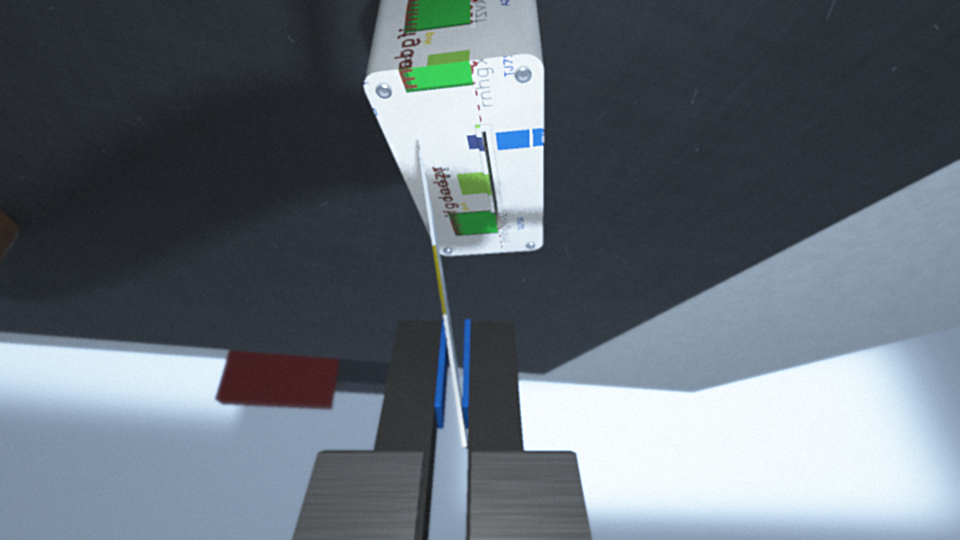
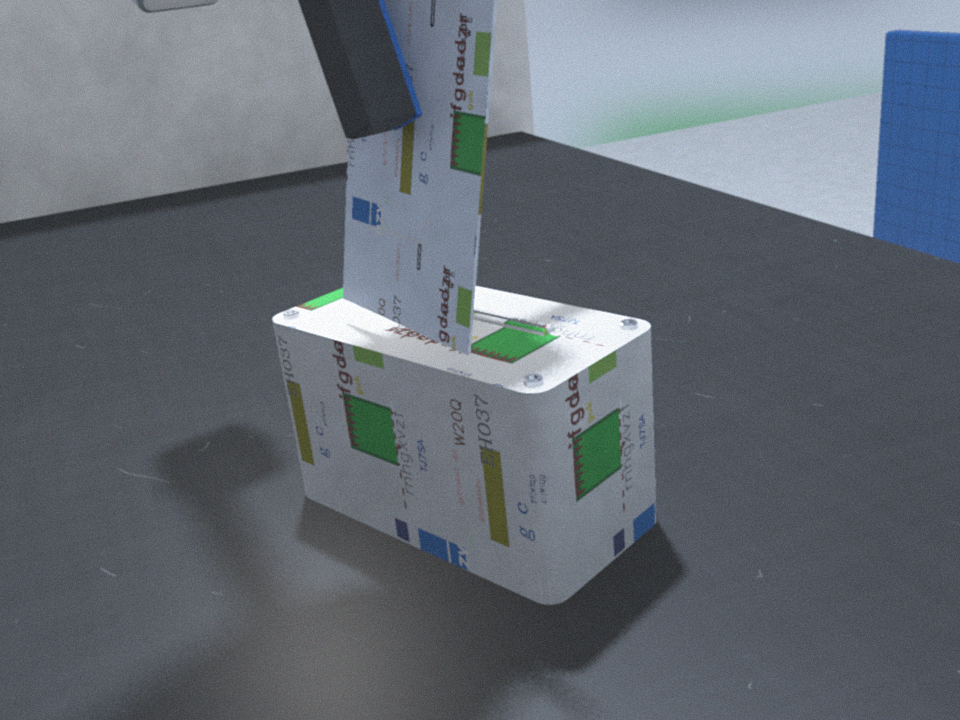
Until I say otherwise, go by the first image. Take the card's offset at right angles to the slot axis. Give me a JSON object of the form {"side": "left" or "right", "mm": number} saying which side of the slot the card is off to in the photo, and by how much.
{"side": "left", "mm": 23.3}
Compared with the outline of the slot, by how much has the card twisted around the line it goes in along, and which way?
Clockwise, 8°.
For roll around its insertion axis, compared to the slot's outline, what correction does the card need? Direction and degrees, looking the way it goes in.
Counterclockwise 8°
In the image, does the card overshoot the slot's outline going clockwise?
Yes.
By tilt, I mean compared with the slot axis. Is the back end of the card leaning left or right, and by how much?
Right, 10°
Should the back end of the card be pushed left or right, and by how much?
Left, 10°
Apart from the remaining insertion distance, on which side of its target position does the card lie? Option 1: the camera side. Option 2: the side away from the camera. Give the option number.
2
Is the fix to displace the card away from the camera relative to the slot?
No
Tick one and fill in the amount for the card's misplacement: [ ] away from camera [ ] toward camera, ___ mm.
Away from camera, 3.9 mm
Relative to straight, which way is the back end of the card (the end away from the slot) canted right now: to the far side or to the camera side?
Far side
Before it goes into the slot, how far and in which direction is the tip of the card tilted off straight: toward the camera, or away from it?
3° toward the camera
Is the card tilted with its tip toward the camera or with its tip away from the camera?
It's tilted 3° with its tip toward the camera.
